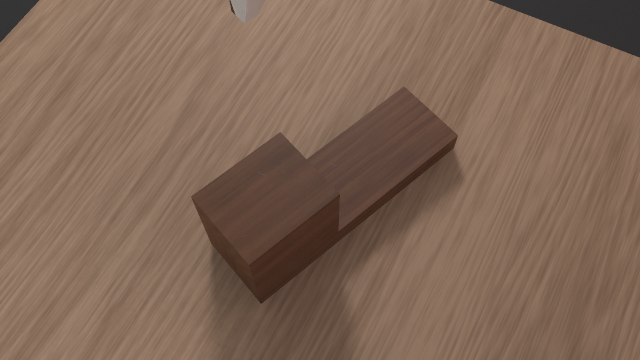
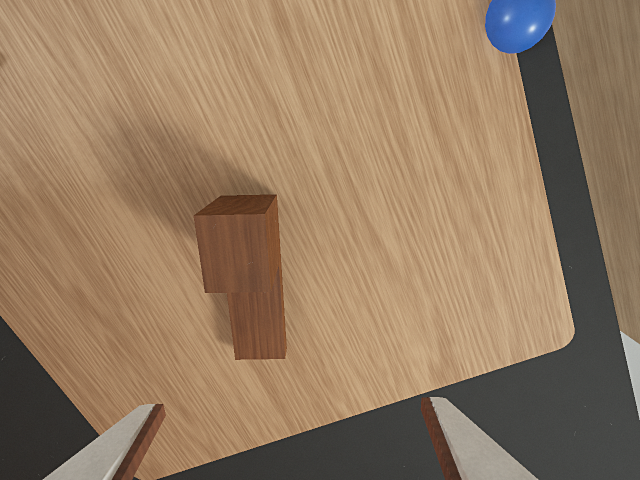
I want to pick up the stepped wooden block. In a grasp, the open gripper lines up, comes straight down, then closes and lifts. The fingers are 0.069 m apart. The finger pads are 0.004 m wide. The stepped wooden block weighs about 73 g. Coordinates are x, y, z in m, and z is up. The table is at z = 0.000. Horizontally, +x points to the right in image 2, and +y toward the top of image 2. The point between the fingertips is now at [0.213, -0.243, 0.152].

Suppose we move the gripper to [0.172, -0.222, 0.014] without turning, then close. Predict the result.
It's held firmly, and lifts cleanly.

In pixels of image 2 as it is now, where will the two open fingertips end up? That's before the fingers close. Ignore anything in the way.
[189, 211] and [298, 207]

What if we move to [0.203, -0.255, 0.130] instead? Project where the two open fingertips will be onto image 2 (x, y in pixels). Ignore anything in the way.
[170, 385] and [371, 380]

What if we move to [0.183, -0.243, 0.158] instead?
[38, 427] and [309, 421]

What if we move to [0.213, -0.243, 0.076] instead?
[232, 284] and [377, 279]

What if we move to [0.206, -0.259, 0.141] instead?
[166, 423] and [385, 417]

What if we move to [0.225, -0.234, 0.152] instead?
[206, 384] and [469, 377]

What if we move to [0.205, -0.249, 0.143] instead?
[154, 402] and [383, 397]

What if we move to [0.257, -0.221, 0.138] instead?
[327, 313] and [569, 306]
